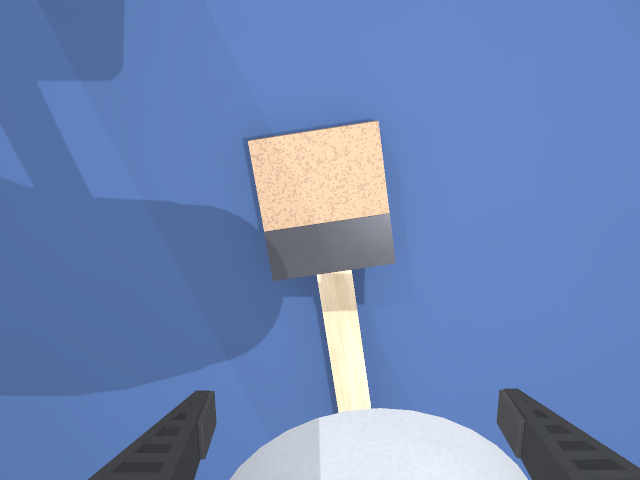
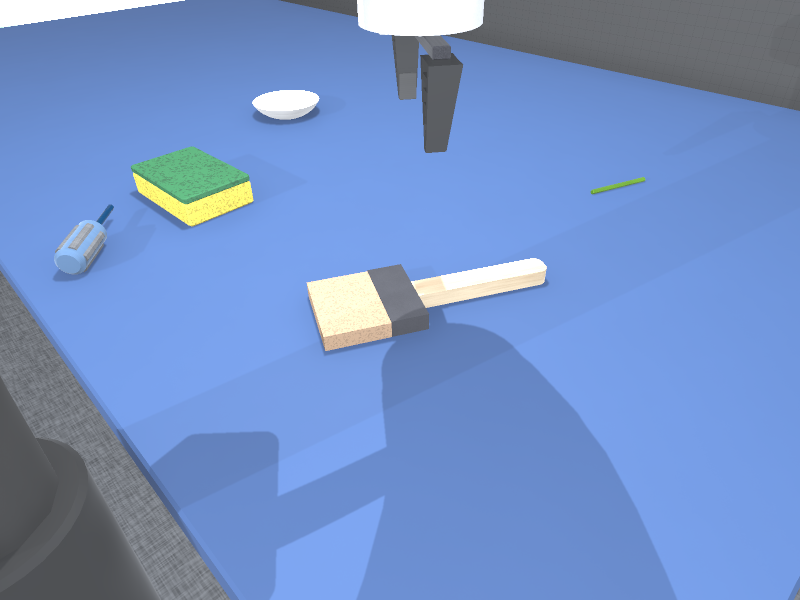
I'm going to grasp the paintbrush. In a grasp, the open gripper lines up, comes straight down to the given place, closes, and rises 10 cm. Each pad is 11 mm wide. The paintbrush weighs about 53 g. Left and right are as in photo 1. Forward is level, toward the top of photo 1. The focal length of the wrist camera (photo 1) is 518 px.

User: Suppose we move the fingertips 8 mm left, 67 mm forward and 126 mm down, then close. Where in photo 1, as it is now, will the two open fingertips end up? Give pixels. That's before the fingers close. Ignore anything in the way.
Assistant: (242, 146) and (407, 145)

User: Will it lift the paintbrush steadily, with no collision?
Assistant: Yes

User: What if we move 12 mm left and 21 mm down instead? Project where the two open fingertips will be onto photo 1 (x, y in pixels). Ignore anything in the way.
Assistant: (190, 371) and (438, 370)

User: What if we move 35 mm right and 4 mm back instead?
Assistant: (336, 419) and (616, 417)
